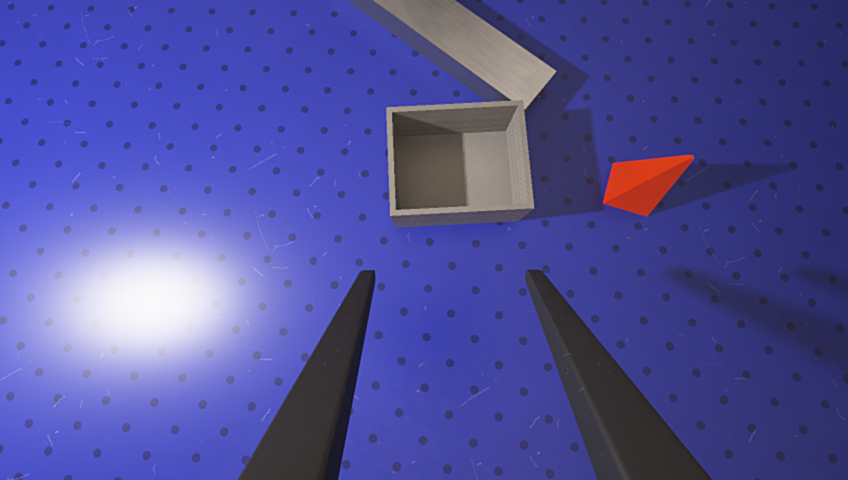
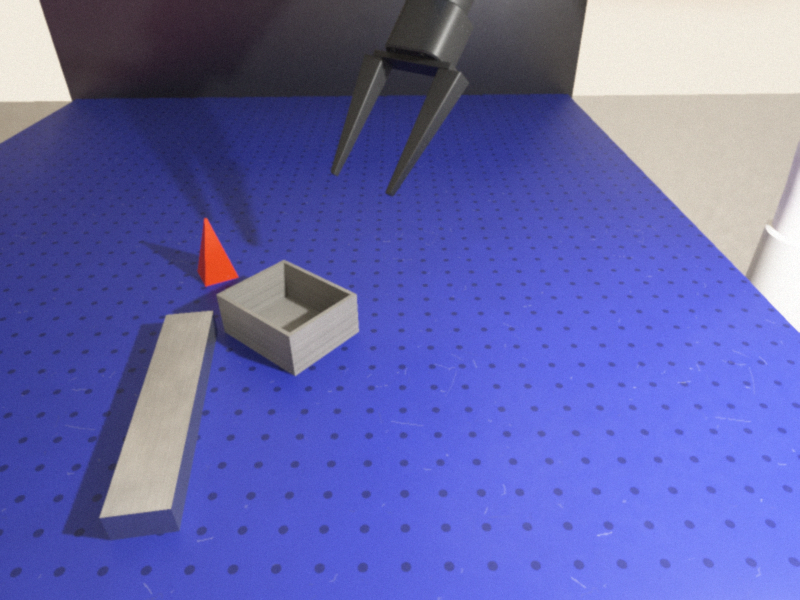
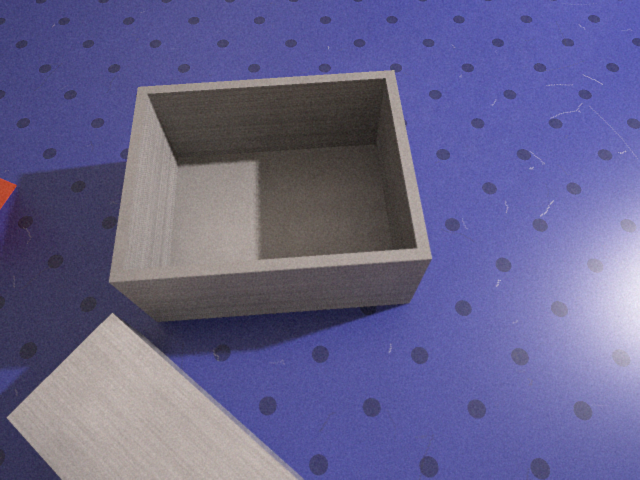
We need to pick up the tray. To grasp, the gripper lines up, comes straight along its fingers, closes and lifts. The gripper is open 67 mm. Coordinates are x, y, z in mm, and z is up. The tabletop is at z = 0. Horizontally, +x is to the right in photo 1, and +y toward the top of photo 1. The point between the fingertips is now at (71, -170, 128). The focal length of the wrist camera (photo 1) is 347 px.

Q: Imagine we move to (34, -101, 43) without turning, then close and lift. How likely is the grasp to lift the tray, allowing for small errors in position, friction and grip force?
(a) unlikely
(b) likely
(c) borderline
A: c

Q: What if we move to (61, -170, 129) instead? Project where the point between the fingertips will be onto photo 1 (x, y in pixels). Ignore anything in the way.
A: (427, 274)

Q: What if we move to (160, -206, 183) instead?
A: (793, 396)

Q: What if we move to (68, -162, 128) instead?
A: (444, 256)

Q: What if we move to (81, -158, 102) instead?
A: (466, 255)
